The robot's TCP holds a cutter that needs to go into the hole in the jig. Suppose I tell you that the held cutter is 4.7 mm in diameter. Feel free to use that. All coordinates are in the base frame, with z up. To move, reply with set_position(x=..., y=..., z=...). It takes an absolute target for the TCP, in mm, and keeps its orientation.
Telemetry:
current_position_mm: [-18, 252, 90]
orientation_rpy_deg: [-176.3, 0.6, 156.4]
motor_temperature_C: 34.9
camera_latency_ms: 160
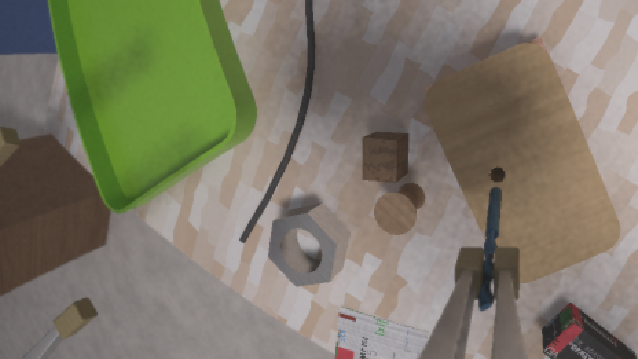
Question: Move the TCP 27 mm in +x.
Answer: set_position(x=9, y=252, z=90)
